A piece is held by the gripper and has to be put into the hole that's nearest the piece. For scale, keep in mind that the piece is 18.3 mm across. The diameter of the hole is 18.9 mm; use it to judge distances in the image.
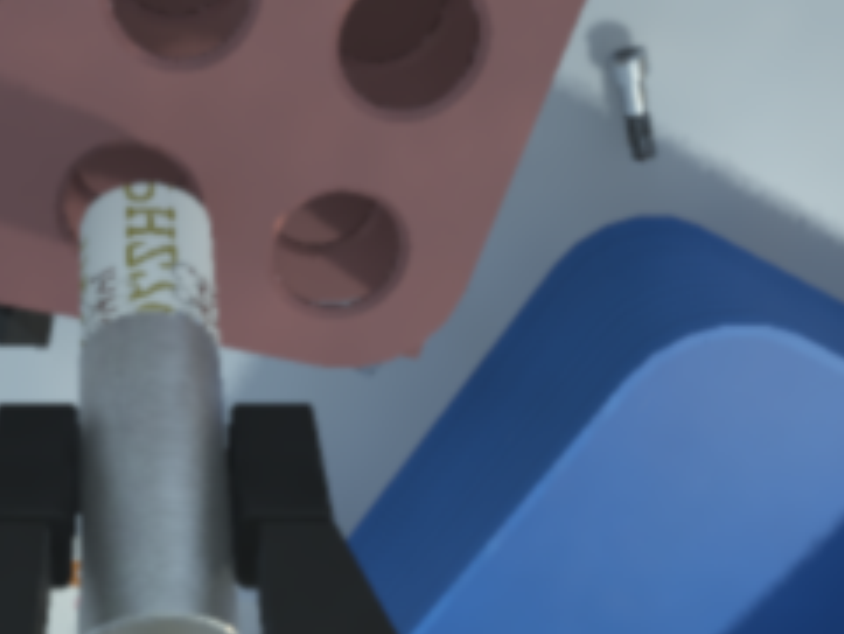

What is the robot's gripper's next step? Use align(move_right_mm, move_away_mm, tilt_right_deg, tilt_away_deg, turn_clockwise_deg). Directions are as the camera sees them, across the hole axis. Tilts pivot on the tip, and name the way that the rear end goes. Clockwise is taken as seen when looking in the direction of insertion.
align(-2.3, -0.8, -2, -21, 0)
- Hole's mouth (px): (129, 210)
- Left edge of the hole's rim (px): (63, 209)
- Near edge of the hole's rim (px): (130, 147)
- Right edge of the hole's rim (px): (194, 212)
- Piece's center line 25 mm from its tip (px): (150, 369)
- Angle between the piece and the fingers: 20 deg
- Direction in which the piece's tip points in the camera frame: [-0.03, -0.83, 0.56]
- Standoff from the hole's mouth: 4.7 mm
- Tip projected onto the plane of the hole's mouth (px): (145, 216)
